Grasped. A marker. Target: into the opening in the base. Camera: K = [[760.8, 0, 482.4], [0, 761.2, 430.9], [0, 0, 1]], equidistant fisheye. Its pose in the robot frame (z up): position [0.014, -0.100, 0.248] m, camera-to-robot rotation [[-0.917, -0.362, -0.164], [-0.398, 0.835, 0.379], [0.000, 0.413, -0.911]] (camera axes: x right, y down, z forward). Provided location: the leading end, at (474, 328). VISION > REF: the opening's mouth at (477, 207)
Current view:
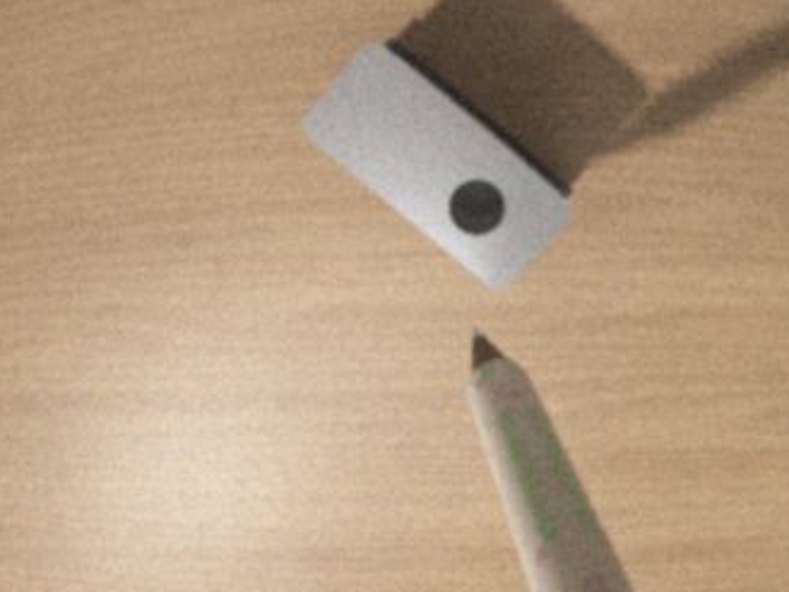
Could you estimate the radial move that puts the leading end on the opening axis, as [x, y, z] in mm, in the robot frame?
[11.2, -27.6, 0.0]
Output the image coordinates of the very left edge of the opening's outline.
(448, 207)
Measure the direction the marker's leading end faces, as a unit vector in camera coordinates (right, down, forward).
[-0.17, -0.50, 0.85]
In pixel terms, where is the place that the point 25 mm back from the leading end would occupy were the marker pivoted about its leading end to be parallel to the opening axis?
(473, 361)
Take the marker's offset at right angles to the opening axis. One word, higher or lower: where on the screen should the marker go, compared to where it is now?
higher
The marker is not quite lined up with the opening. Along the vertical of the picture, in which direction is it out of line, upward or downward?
Downward
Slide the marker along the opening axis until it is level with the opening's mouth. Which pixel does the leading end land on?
(474, 321)
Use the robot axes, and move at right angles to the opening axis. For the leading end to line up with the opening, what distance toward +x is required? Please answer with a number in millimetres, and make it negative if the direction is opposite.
11
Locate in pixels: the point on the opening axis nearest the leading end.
(476, 211)
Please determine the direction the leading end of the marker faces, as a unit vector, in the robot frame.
[0.20, -0.03, -0.98]
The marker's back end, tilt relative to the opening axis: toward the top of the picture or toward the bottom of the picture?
Down
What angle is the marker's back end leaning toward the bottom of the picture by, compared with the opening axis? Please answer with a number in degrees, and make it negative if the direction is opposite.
6
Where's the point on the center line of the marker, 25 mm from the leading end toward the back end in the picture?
(492, 372)
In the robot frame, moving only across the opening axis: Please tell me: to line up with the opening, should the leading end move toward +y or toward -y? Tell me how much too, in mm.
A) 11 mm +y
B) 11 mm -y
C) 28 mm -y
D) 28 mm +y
C
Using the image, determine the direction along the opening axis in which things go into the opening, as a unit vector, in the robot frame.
[0.00, 0.00, -1.00]
